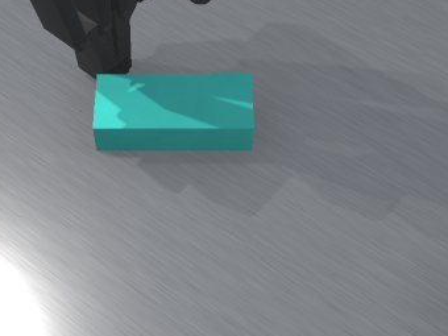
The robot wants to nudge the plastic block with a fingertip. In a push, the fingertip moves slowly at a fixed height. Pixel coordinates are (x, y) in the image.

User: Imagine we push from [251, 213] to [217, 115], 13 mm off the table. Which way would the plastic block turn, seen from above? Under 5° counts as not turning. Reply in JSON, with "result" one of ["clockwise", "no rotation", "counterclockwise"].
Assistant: {"result": "counterclockwise"}
